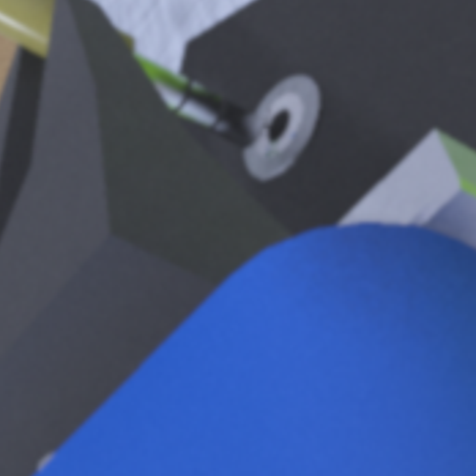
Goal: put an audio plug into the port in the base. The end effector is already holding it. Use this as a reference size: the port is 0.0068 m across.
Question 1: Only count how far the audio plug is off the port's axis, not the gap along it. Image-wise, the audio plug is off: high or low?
Low
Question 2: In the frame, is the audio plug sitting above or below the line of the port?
Below
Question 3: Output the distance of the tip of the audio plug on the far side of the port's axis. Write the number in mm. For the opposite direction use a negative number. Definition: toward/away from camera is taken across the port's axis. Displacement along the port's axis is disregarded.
2.0
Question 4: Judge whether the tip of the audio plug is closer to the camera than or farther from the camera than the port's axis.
farther
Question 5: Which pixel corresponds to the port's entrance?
(278, 125)
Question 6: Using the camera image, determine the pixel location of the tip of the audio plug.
(255, 135)
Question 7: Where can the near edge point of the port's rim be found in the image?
(287, 129)
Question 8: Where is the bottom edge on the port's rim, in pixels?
(270, 141)
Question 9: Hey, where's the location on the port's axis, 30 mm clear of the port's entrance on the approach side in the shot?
(142, 51)
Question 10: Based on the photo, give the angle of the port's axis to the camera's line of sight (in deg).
61
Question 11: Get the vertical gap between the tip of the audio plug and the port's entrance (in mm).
2.2
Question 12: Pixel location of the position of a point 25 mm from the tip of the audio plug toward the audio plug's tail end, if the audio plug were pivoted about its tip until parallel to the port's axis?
(142, 74)
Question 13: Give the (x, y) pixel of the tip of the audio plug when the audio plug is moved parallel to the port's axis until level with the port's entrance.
(264, 140)
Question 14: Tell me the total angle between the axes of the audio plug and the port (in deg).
0
